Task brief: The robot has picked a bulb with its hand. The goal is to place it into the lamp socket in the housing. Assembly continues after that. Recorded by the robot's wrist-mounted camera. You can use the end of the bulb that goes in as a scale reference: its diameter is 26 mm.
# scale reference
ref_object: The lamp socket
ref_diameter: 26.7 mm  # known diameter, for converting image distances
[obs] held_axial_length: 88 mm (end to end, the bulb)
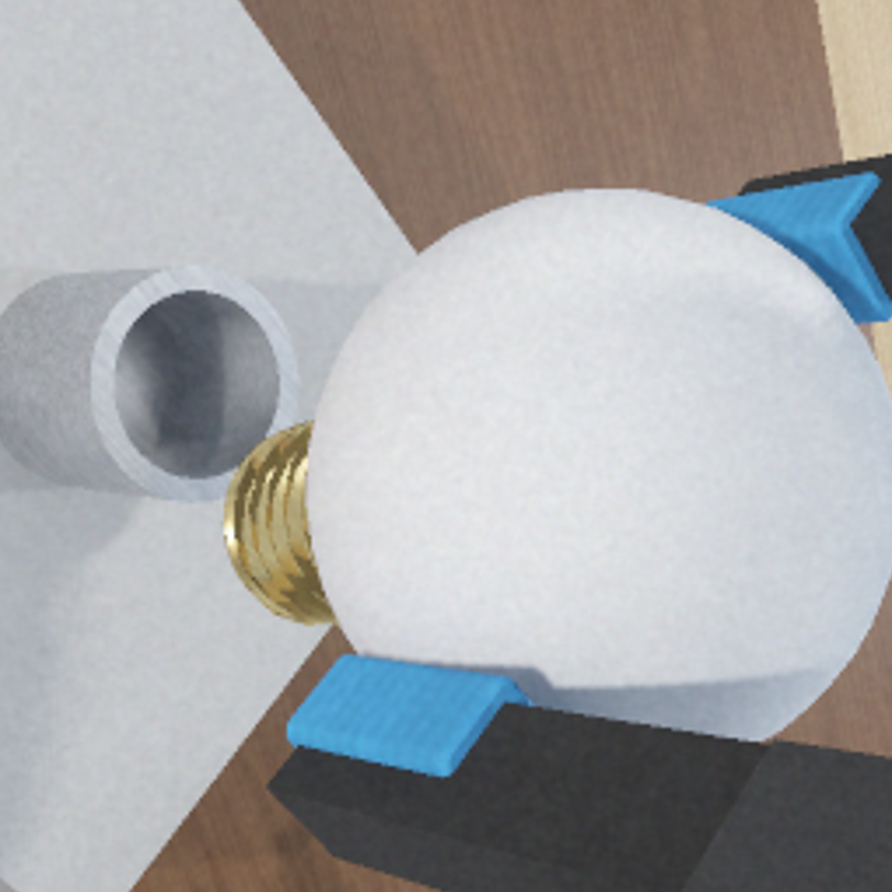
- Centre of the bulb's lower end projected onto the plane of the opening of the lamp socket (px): x=176, y=505

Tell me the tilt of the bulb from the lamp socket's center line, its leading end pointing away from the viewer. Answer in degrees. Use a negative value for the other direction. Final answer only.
8

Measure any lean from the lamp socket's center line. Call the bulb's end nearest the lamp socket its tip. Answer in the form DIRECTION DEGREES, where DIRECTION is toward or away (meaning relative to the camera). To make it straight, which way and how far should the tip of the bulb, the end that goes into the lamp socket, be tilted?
toward 8
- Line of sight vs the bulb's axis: 28 degrees
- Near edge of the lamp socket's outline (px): x=113, y=374

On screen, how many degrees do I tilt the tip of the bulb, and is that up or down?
8°, up

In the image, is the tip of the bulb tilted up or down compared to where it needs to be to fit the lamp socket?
down

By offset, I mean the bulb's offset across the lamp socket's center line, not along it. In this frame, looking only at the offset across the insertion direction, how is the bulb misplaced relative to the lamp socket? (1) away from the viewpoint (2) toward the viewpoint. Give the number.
2

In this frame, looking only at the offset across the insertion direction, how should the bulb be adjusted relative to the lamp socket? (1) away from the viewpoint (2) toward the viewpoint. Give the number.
1
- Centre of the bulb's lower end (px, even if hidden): x=312, y=523

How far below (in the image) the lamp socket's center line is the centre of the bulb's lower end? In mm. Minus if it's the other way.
17.2
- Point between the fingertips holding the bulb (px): x=555, y=477
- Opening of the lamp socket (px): x=200, y=385
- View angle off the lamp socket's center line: 32 degrees
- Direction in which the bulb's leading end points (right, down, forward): [-0.64, 0.07, 0.77]
